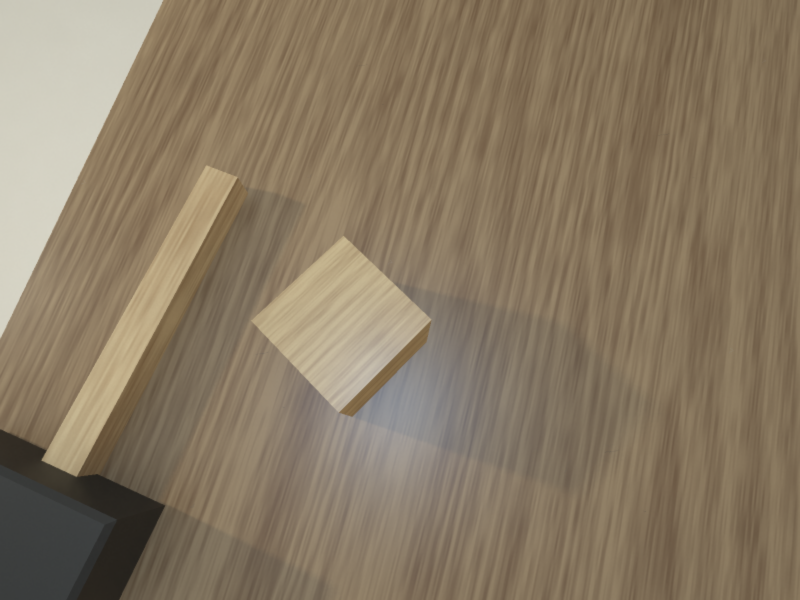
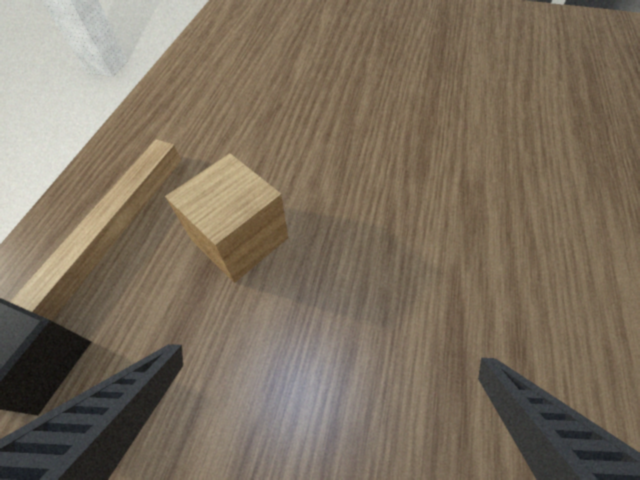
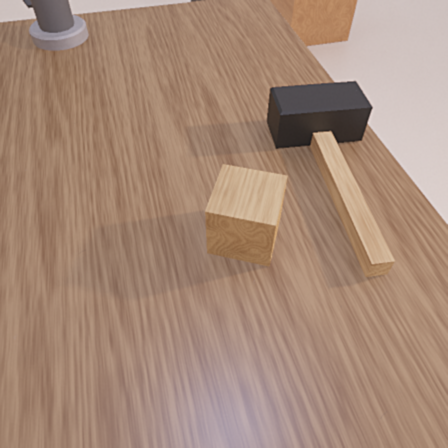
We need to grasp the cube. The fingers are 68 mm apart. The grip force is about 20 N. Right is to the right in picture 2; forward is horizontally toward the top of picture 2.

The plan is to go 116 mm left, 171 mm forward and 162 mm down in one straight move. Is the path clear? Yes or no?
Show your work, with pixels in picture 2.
Path of the gripper's tip: (328, 361) to (192, 204)
Height above the table: 191 mm to 29 mm
After 205 mm, a finger hits the cube at (247, 219).
Answer: No
